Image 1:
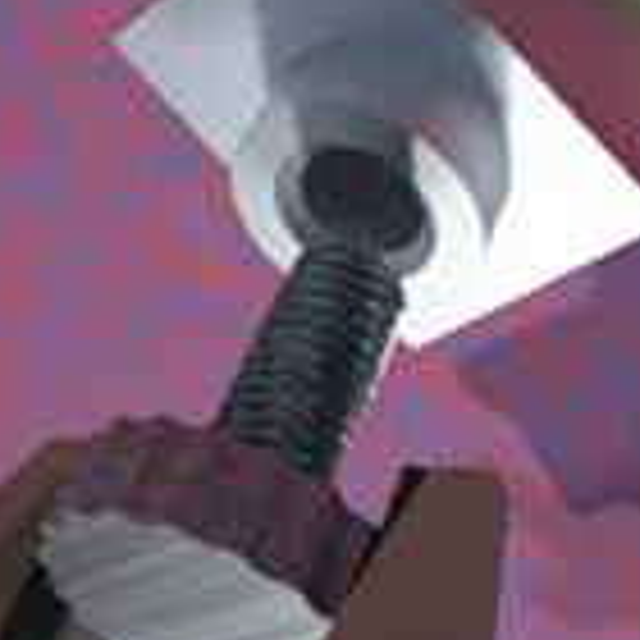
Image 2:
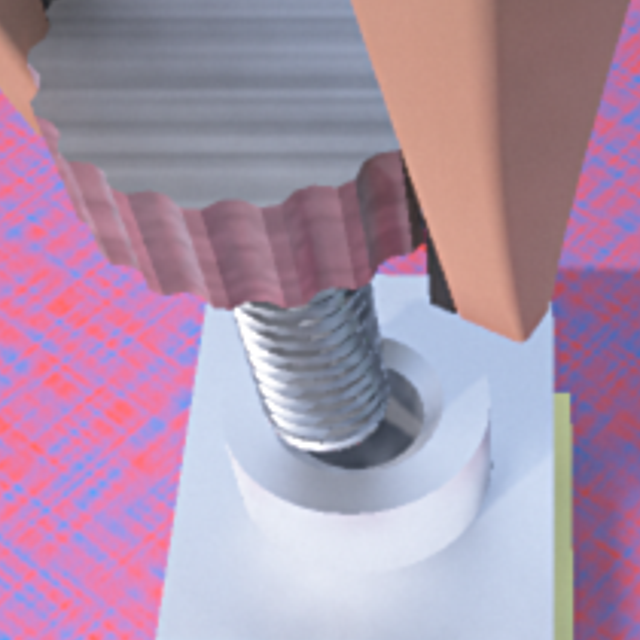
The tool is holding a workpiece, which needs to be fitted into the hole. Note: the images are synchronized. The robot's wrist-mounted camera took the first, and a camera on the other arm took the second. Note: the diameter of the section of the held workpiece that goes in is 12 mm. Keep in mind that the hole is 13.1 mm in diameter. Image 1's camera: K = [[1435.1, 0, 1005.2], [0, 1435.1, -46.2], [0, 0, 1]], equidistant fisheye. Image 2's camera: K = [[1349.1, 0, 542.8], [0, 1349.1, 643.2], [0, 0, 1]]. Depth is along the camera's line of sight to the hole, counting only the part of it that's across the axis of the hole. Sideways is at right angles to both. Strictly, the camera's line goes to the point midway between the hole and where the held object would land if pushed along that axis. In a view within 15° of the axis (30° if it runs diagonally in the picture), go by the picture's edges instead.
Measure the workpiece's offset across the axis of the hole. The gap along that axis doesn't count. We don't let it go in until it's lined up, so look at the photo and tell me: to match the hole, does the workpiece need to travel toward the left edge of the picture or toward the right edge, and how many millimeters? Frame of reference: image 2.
Toward the right edge, 3 mm

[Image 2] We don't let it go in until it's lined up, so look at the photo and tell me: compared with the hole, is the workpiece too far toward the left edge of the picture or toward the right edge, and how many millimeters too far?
Toward the left edge, 3 mm

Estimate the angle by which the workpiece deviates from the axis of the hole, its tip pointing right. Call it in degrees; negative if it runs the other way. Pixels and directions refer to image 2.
2

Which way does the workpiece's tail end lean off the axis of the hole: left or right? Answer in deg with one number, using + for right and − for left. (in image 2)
-2

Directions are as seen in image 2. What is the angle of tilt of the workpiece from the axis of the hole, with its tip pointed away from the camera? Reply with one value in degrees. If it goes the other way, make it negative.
1

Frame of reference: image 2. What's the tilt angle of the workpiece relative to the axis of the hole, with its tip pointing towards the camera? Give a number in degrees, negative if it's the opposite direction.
-1

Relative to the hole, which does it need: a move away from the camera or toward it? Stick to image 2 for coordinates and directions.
away
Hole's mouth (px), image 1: (354, 214)
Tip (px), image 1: (352, 283)
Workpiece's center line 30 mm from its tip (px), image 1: (237, 535)
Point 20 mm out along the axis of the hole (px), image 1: (278, 362)
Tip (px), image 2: (327, 401)
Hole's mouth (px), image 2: (356, 402)
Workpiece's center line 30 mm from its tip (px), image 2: (267, 153)
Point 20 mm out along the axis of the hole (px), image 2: (333, 254)
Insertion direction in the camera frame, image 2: [-0.03, 0.47, 0.88]
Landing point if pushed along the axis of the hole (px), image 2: (333, 433)
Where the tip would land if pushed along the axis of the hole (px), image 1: (368, 249)

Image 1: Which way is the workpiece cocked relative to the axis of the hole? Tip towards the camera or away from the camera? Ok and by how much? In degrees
Towards, 2°
